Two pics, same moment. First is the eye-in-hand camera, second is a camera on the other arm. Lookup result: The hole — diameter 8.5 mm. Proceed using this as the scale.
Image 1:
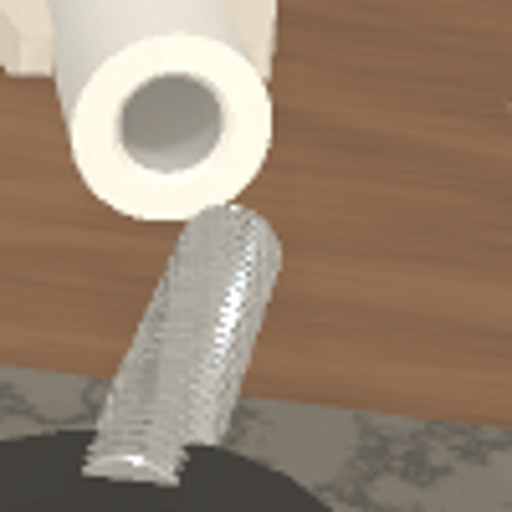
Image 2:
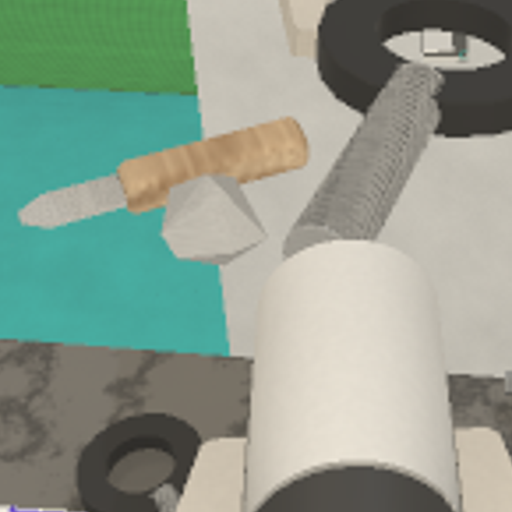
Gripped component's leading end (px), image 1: (230, 250)
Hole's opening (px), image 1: (172, 128)
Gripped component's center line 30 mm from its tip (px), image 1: (144, 472)
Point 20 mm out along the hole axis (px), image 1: (214, 244)
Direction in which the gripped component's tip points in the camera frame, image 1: [0.19, -0.26, 0.95]
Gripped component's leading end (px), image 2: (318, 260)
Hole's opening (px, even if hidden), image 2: (348, 315)
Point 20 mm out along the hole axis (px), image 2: (345, 183)
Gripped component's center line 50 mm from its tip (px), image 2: (454, 31)
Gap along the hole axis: 0.0129 m
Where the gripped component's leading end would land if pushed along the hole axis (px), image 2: (317, 352)
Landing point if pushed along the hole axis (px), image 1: (202, 175)
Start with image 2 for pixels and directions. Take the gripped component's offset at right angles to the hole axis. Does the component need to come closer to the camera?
Yes.
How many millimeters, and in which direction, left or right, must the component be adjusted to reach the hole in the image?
2.7 mm, right
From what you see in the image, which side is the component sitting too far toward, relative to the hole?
The left
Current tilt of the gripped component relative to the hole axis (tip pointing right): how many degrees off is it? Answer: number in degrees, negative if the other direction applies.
-20.4
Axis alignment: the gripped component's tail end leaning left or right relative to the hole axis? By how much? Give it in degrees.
Right, 20.4°
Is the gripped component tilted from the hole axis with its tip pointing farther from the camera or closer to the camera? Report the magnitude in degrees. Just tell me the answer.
Closer, 1.1°
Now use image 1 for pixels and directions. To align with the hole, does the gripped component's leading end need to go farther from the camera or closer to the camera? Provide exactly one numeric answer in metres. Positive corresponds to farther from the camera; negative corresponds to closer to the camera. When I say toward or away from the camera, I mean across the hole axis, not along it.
-0.0048
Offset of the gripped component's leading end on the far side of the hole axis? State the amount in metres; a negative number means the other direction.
0.0048
